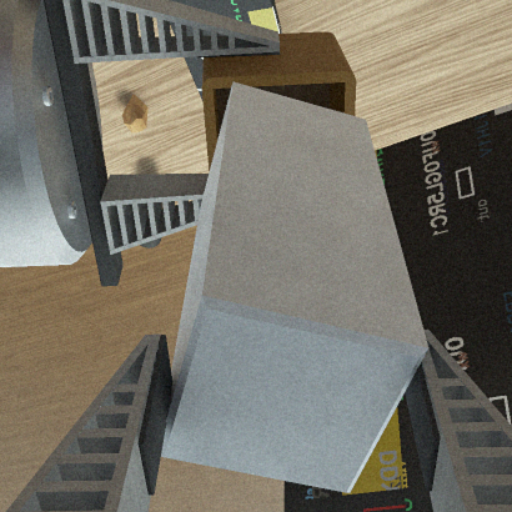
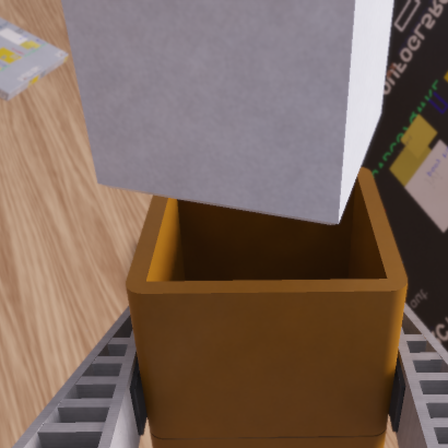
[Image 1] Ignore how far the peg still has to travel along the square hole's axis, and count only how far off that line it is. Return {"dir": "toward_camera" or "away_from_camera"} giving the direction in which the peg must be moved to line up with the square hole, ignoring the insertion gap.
{"dir": "away_from_camera"}

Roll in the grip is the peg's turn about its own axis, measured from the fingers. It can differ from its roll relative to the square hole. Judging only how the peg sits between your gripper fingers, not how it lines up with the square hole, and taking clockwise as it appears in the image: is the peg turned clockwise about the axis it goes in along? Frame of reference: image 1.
Yes

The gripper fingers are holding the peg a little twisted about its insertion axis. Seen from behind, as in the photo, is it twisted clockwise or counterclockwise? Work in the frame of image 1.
Clockwise

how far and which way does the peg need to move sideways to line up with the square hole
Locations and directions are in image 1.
0.7 mm right

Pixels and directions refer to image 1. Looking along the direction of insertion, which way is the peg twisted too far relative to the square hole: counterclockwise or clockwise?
clockwise

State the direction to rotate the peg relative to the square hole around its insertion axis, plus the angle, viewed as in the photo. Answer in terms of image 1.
counterclockwise, 18°

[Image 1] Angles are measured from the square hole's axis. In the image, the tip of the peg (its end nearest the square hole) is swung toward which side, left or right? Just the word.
right
